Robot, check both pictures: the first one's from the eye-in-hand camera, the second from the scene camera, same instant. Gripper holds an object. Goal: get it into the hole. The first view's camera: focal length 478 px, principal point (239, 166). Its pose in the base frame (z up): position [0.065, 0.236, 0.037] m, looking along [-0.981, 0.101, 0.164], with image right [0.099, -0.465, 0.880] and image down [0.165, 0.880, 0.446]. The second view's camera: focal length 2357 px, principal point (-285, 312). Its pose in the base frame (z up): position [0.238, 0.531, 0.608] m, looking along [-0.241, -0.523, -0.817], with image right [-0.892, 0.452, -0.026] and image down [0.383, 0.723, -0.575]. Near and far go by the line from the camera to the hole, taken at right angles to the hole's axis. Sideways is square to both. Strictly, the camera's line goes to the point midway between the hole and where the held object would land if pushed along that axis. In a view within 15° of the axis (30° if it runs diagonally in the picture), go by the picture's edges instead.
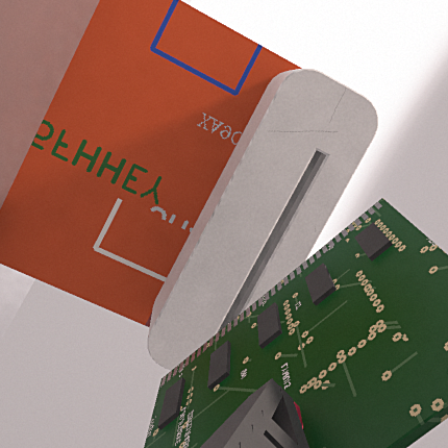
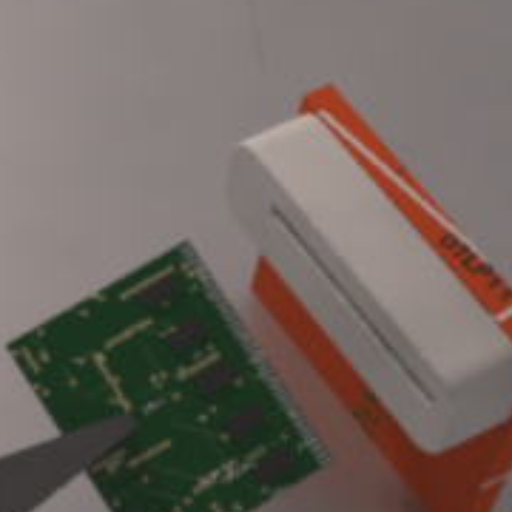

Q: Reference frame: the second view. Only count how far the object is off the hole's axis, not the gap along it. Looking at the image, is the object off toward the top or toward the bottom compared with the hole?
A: It's off toward the bottom of the image.
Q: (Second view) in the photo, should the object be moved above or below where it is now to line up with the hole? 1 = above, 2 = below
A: 1
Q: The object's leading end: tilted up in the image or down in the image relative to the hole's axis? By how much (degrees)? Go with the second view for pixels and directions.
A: up, 6 degrees
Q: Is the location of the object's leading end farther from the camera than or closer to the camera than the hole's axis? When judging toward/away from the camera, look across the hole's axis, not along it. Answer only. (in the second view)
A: farther
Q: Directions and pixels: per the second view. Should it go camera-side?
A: Yes.
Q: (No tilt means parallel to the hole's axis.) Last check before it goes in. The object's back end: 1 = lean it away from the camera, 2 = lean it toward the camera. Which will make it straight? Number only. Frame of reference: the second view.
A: 2
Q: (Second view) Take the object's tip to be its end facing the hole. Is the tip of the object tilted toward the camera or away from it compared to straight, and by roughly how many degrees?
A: Toward the camera, 2°
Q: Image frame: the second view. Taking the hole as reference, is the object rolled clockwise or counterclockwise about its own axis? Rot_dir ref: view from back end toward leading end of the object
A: clockwise
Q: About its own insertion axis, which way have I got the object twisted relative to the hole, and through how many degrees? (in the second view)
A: Clockwise, through 20 degrees.
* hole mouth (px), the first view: (264, 259)
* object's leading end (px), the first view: (269, 293)
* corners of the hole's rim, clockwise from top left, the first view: (317, 150), (327, 155), (213, 362), (204, 357)
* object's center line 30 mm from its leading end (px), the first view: (279, 367)
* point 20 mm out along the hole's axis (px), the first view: (275, 286)
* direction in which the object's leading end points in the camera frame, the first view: [0.00, -0.19, 0.98]
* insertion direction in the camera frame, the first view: [-0.10, -0.16, 0.98]
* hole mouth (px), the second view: (349, 302)
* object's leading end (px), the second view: (259, 349)
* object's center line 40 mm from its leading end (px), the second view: (139, 421)
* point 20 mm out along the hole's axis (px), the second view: (288, 331)
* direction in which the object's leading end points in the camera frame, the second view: [0.85, -0.48, 0.22]
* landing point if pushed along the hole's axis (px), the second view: (346, 309)
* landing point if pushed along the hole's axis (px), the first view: (254, 253)
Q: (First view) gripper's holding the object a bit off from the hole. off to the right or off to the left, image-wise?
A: to the left
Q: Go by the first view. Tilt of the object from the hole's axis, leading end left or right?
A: right
